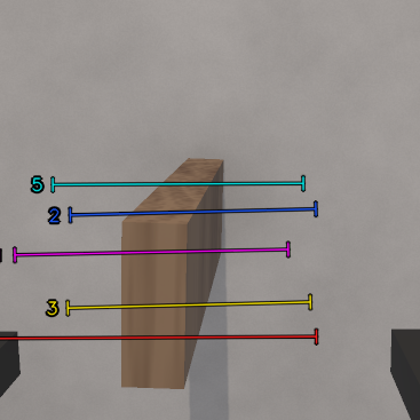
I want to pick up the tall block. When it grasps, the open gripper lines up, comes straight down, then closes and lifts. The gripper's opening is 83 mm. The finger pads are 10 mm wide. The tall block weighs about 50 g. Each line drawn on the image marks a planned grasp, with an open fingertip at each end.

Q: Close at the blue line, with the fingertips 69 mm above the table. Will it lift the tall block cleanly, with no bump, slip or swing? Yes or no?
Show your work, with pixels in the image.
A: Open fingertips: [70, 215] and [315, 208]
Way in: clear.
The fingers overlap it by 46 mm from their tips.
Width at the pads: 17 mm
Once gripped, the pads press on it head-on.
Weight: about 50 g
Center of mass: [186, 241], 14 mm horizontally from the middle of where it's gripped
The pads can hold that.
Answer: Yes
